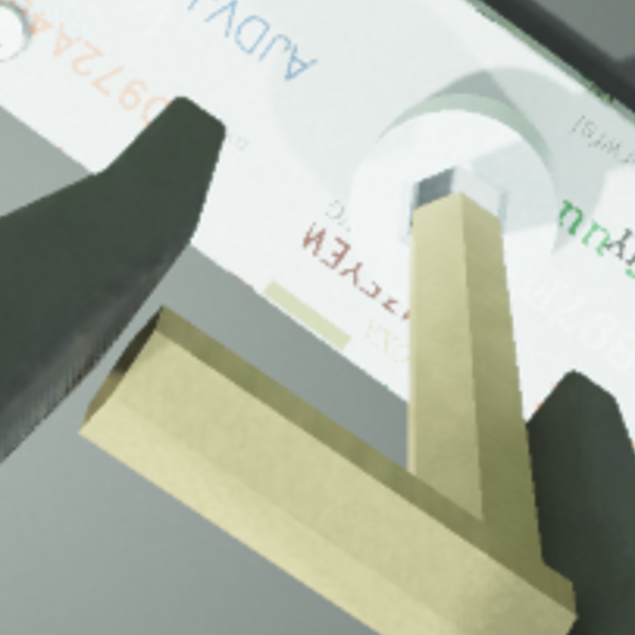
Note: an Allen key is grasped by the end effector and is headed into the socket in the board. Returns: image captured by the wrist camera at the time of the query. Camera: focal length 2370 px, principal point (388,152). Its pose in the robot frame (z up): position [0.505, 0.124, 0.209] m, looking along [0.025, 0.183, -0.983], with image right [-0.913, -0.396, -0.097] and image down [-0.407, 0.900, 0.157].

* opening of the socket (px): (452,215)
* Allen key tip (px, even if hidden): (454,236)
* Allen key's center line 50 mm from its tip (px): (469,496)
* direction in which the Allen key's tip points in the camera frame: [0.01, -0.27, 0.96]
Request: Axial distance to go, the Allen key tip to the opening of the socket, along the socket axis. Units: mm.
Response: Unclear from nearly end-on: probably 0 to 12 mm. A side view would help.
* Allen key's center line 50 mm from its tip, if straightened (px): (393,403)
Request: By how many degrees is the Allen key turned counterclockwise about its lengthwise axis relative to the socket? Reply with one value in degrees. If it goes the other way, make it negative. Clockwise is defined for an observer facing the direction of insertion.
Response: -1
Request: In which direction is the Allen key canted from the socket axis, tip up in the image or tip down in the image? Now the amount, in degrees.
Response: up, 6°
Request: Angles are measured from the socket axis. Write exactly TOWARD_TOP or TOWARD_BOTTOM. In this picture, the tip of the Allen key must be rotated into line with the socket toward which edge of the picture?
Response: TOWARD_BOTTOM
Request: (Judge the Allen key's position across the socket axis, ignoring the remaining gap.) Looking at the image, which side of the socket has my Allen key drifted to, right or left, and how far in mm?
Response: Right, 0.8 mm
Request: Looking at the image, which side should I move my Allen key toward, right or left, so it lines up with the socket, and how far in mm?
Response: Left, 0.8 mm
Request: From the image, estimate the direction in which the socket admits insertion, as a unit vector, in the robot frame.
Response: [0.00, 0.00, -1.00]
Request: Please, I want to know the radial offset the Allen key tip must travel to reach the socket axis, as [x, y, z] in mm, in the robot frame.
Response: [0.7, 0.3, 0.0]
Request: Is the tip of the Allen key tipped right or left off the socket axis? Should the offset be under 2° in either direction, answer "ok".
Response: left
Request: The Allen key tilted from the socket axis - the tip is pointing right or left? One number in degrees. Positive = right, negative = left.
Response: -5
